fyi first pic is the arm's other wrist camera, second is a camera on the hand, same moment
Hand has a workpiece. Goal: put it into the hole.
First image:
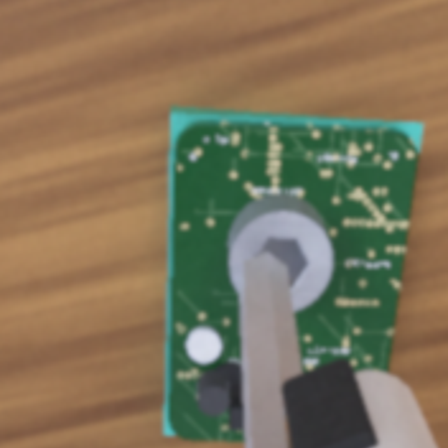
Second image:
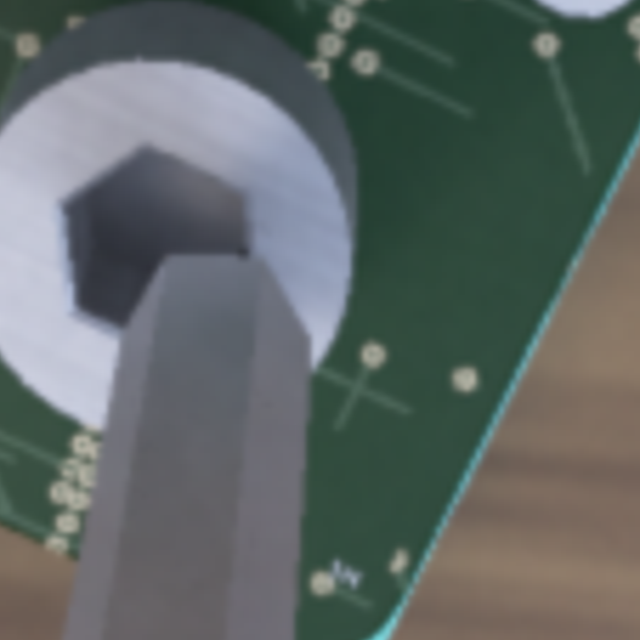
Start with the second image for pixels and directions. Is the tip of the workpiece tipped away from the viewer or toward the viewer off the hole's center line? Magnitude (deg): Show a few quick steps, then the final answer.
If it were straight, the workpiece would be seen about 18° from end-on
It's seen about 17° from end-on
Its back end leans 18 - 17 = 1° toward the viewer, so its tip points away from the viewer
Final answer: away, 1°
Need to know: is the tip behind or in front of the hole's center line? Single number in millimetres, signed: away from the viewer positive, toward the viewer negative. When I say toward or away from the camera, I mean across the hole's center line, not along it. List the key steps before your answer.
The second image: tip at (217, 333), hole at (157, 254)
The first image: tip at (263, 275), hole at (281, 263)
Let g be the gap along the axis, d the offset away from the second image's camera, and s the offset to the right in the second image
s ≈ 3.0 mm
In the second image it looks 2.4 mm out along the axis: 0.29 g + 0.96 d - 0.03 s = 2.4
In the first image it looks 1.1 mm out along the axis: 0.32 g - 0.95 d - 0.04 s = 1.1
Solving: g = 6.1 mm, d = 0.8 mm
Final answer: 0.8
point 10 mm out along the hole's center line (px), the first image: (285, 285)
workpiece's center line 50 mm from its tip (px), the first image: (276, 426)
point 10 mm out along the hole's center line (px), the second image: (140, 328)
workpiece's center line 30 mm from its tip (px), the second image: (184, 596)
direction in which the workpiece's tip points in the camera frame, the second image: [-0.05, -0.49, 0.87]
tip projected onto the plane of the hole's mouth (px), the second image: (225, 288)
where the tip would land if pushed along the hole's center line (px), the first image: (261, 262)
